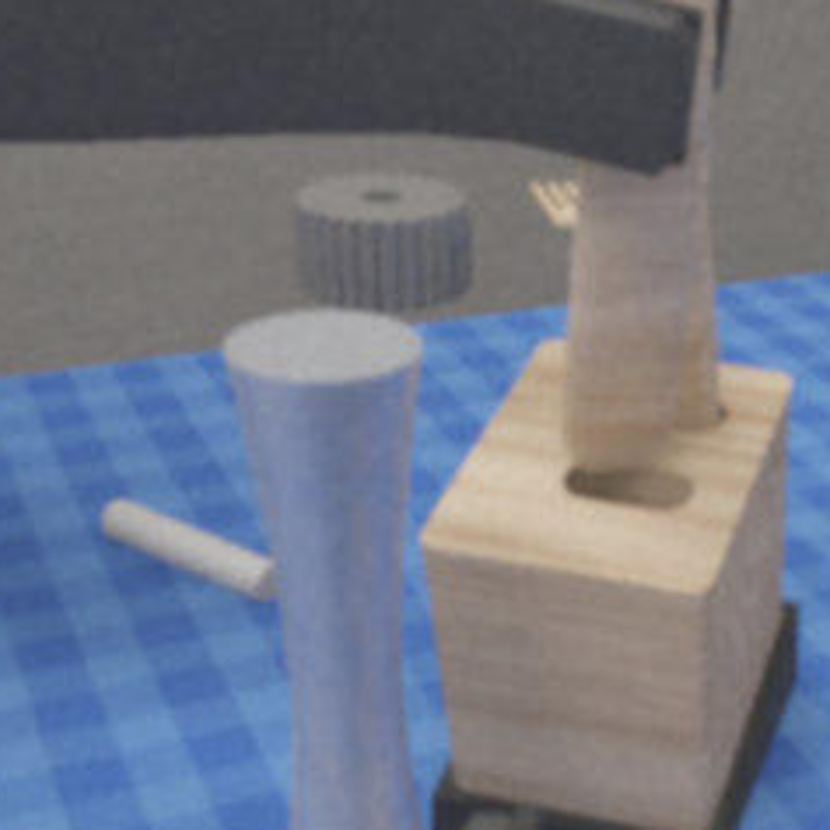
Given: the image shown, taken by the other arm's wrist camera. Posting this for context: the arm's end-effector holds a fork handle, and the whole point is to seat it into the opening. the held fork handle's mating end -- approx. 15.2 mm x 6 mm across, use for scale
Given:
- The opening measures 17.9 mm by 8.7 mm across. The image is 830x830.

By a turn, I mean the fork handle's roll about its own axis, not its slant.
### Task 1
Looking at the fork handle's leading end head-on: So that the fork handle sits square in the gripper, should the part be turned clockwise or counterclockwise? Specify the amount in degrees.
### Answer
31.5 degrees counterclockwise
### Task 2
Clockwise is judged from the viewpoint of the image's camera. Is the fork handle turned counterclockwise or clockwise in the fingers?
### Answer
Counterclockwise
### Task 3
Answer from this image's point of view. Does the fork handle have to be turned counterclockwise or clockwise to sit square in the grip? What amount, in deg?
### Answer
31.5 degrees clockwise
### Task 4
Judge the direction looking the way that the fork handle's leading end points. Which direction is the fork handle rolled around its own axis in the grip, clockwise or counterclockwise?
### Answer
Counterclockwise
